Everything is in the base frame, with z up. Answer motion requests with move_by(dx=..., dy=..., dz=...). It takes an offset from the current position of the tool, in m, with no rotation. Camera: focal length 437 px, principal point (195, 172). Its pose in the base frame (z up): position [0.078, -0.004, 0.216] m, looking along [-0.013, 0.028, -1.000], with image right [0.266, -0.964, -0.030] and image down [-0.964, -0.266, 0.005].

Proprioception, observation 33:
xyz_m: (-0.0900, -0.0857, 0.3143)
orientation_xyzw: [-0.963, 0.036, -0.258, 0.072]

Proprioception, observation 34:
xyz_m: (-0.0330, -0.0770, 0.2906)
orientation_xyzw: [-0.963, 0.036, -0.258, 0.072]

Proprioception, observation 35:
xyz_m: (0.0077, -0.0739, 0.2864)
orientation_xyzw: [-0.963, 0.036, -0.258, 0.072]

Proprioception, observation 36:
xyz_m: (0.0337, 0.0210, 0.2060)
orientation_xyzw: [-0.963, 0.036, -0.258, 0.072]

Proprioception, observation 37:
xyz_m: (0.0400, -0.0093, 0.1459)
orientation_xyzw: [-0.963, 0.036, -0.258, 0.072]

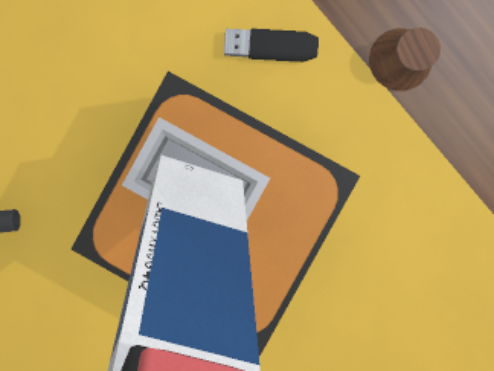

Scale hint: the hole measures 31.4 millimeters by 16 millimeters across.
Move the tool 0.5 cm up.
move_by(dx=0.0000, dy=0.0000, dz=0.0050)
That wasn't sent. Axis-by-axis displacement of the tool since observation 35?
(0.0323, 0.0646, -0.1405)
